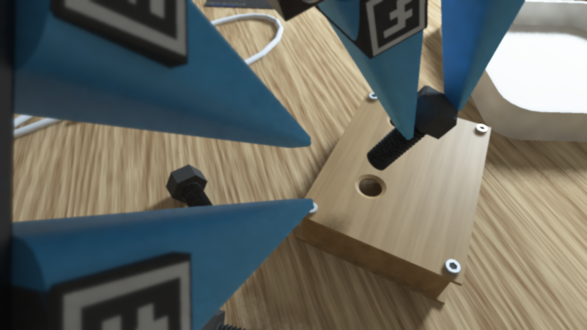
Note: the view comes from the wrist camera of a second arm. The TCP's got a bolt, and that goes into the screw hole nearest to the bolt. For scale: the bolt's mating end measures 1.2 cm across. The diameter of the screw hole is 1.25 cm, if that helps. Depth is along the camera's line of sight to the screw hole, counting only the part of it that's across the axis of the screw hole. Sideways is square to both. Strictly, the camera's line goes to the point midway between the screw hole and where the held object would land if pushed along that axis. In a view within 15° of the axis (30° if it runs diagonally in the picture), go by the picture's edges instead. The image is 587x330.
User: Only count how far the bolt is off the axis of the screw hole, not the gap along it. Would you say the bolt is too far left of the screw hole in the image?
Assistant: Yes
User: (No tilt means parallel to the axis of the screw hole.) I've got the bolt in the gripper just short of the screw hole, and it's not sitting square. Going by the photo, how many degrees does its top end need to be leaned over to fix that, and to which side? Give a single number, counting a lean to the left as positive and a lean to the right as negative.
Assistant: 27°
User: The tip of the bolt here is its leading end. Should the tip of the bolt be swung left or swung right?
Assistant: It should be swung right.
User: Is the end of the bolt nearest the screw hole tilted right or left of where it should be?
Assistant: left
